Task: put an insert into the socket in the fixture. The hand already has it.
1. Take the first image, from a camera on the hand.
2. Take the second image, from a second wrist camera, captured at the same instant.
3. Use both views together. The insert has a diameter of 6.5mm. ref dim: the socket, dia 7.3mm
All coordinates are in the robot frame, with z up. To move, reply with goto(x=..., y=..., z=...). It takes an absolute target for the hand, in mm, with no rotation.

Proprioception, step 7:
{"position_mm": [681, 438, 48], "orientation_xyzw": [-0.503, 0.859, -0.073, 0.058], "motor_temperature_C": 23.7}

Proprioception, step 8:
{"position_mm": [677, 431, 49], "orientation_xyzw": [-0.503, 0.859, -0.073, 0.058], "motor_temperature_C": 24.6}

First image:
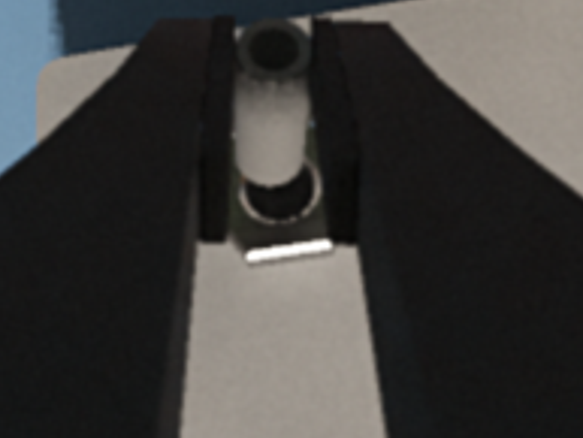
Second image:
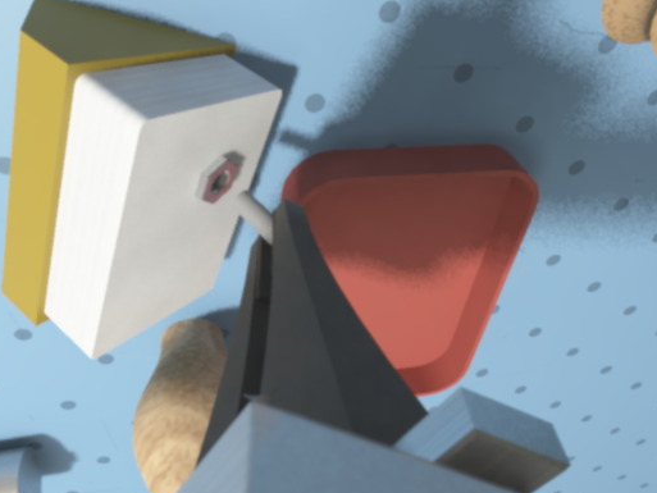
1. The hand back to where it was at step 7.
goto(x=681, y=438, z=48)
